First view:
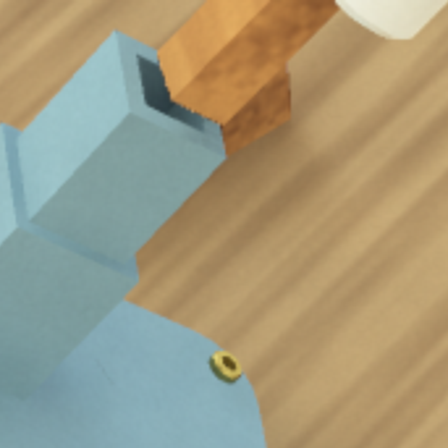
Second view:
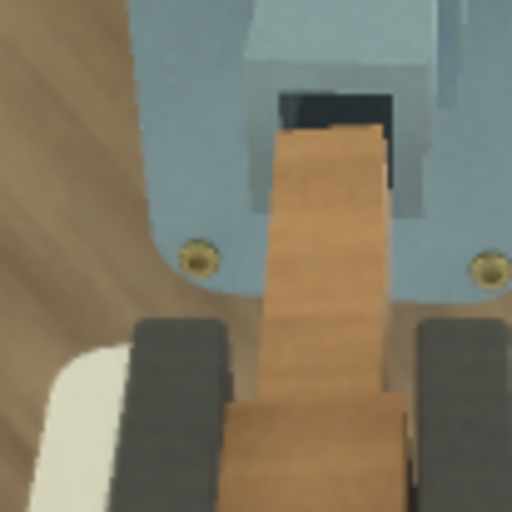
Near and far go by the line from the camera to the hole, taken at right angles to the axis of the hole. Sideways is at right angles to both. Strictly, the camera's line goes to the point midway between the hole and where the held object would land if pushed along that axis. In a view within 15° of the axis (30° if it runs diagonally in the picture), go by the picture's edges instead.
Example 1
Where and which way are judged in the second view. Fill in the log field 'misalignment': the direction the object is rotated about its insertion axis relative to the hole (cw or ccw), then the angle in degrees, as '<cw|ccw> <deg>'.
ccw 5
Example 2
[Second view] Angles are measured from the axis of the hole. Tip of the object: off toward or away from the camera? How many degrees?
Toward, 4°
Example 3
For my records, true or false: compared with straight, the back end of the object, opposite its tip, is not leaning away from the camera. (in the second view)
False
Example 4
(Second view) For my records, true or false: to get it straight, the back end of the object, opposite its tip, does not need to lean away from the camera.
True
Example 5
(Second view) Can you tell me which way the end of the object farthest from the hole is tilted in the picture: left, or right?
Right
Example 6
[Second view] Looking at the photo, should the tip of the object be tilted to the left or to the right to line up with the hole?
To the right.
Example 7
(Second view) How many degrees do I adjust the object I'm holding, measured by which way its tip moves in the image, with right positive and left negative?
4°
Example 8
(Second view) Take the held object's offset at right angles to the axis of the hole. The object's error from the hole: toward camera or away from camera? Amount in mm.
Away from camera, 1.5 mm.
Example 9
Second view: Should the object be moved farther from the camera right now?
No
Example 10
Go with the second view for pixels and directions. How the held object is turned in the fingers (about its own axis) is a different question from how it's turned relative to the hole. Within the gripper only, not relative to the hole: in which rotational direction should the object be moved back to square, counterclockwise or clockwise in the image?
Clockwise
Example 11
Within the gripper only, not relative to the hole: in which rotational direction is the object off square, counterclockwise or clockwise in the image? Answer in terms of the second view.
Counterclockwise
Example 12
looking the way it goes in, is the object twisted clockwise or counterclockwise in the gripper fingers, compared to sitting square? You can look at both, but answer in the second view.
counterclockwise
